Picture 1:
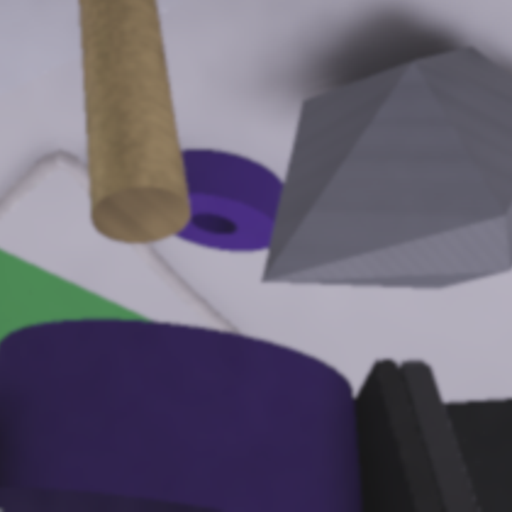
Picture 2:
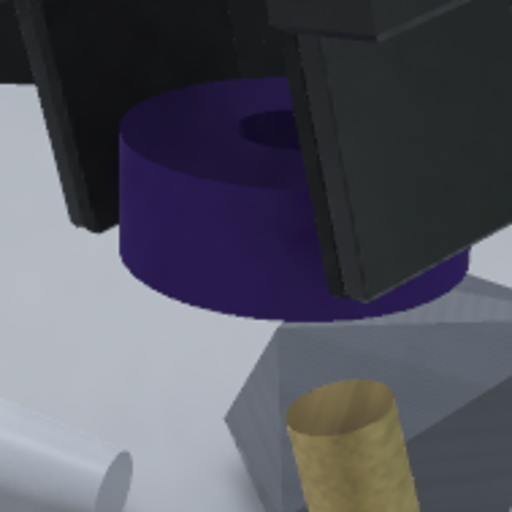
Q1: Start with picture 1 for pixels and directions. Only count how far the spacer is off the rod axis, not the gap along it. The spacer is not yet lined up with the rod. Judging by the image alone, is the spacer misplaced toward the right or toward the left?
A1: Toward the right

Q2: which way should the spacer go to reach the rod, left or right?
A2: left

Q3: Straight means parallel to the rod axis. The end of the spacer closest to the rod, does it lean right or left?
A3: It leans right.

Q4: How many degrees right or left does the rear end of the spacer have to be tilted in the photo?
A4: 10° right.

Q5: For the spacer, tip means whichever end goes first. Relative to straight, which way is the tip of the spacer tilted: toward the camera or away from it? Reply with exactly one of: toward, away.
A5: toward

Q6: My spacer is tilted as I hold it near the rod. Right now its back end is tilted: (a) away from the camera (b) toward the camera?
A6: a

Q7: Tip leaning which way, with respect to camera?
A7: Toward the camera.
